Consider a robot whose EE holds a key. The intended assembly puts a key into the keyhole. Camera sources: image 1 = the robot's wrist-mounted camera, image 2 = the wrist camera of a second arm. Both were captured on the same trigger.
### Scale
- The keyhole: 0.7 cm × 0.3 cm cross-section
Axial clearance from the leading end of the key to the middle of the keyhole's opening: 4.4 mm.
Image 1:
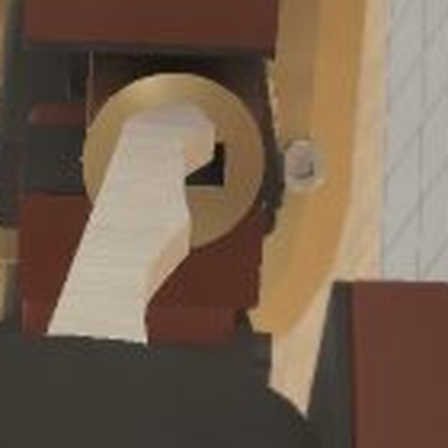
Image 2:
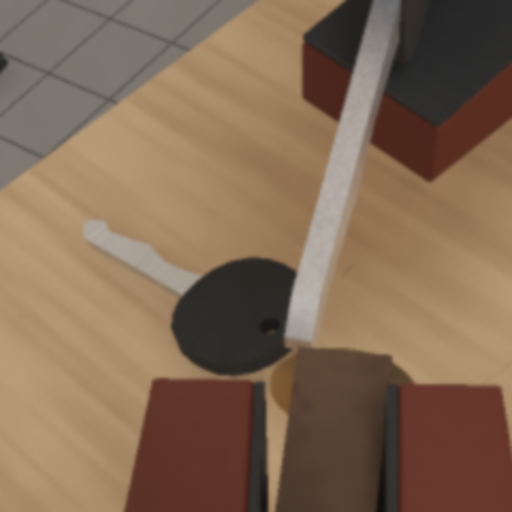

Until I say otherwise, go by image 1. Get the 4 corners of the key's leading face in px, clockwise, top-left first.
[166, 102], [195, 105], [193, 138], [165, 135]

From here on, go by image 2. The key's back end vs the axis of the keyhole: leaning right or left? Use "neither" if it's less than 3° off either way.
Right

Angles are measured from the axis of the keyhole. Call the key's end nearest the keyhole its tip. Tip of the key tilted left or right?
Left

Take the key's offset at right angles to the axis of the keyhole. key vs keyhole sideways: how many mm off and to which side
4 mm, left

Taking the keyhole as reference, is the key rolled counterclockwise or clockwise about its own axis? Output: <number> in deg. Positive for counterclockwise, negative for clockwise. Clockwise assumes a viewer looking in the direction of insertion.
0

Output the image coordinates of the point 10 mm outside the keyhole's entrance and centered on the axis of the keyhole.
[355, 294]

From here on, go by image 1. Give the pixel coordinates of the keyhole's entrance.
[173, 162]

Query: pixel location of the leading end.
[180, 120]

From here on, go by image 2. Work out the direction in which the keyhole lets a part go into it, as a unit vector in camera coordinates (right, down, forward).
[-0.13, 0.88, -0.46]

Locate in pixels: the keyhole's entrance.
[343, 392]

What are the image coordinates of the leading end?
[298, 344]

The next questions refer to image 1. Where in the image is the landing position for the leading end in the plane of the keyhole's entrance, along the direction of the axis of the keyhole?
[178, 101]

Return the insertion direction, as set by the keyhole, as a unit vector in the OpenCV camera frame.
[0.03, -0.47, 0.88]

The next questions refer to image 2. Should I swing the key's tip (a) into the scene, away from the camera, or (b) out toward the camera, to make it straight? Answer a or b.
b

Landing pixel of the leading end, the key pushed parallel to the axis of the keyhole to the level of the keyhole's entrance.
[292, 388]

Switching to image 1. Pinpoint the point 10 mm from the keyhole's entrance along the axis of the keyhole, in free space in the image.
[176, 210]

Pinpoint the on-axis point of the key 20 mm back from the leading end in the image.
[135, 257]

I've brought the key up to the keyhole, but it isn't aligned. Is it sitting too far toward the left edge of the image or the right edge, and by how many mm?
The right edge, 1 mm

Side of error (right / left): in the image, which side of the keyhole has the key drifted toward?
Right
